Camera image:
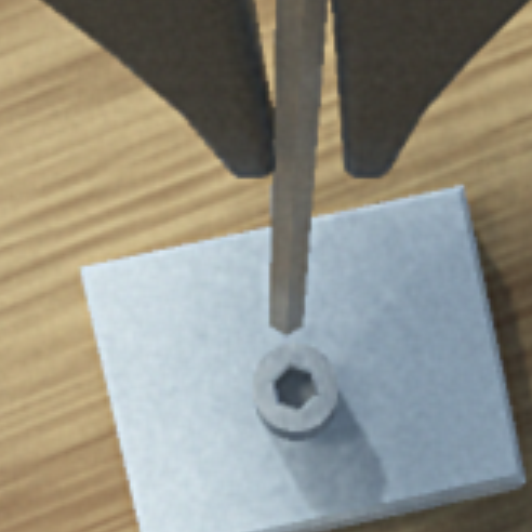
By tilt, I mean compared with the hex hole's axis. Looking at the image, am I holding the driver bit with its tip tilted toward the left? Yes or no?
Yes
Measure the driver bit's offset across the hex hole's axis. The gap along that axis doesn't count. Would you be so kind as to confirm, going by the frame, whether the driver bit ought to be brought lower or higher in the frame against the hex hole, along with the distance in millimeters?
Lower, 2.7 mm
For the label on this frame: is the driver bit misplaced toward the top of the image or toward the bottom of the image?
Top
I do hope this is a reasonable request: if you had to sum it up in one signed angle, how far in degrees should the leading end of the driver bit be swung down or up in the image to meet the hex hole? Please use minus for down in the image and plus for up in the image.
+5°
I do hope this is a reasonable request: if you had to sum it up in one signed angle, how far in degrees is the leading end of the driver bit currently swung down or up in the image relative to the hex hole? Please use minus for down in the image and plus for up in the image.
-5°
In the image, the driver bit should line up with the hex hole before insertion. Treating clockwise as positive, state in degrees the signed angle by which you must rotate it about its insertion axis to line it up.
-12°
